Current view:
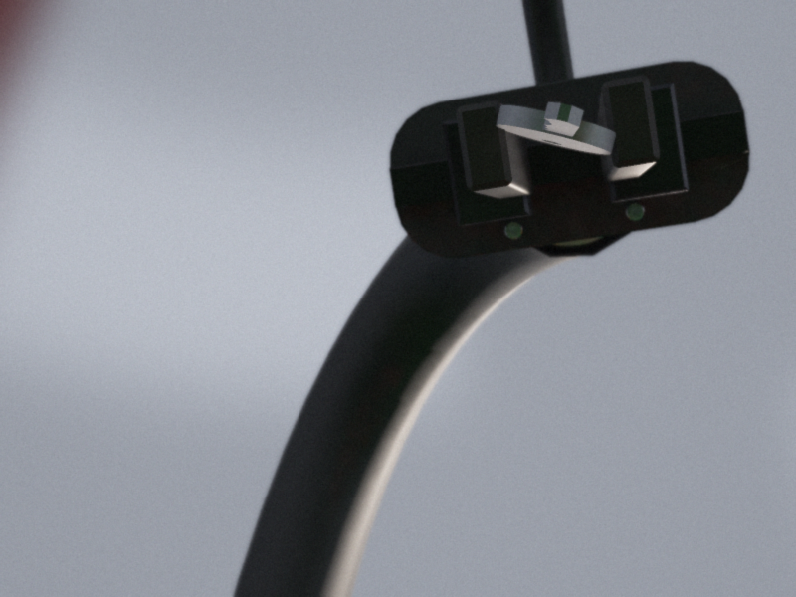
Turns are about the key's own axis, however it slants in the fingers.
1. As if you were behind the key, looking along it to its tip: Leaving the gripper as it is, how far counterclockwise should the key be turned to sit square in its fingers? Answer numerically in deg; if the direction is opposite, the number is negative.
-23
